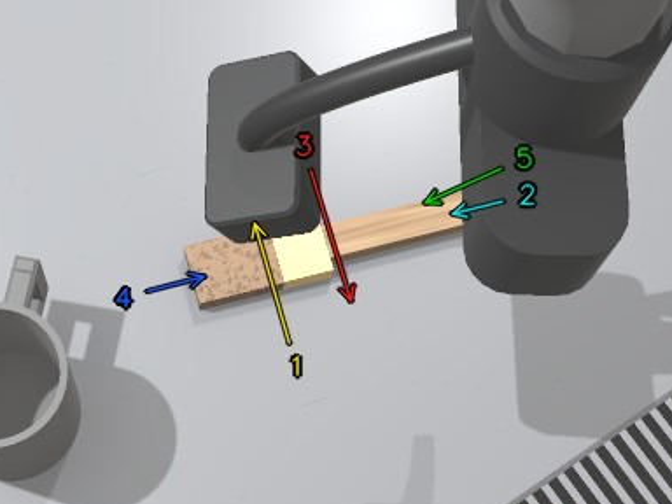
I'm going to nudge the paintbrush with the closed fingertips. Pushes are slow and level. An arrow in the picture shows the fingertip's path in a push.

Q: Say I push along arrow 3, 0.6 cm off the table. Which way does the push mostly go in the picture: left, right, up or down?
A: down

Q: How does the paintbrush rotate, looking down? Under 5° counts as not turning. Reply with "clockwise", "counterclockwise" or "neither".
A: clockwise
